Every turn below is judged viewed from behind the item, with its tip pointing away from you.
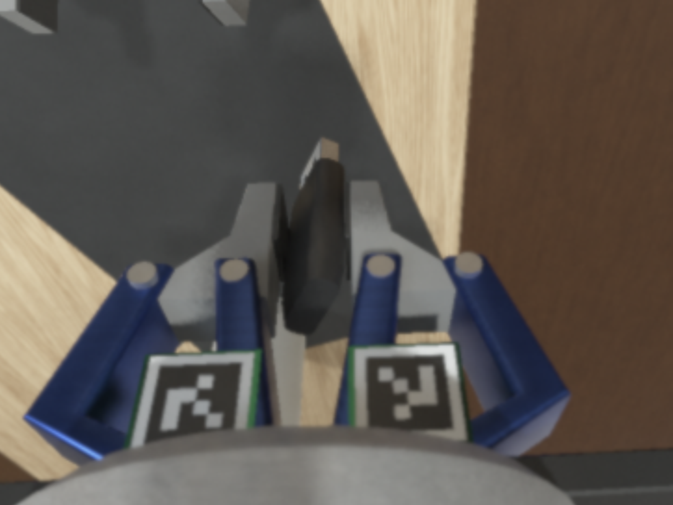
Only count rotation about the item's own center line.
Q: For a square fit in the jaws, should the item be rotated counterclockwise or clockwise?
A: Counterclockwise

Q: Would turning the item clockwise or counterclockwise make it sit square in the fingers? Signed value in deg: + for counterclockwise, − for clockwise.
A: 27
